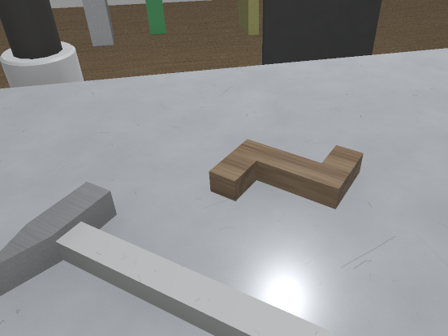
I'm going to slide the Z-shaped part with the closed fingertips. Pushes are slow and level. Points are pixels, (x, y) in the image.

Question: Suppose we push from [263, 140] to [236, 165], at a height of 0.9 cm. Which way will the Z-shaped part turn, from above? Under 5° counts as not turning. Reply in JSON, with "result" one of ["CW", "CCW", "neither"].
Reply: {"result": "CCW"}
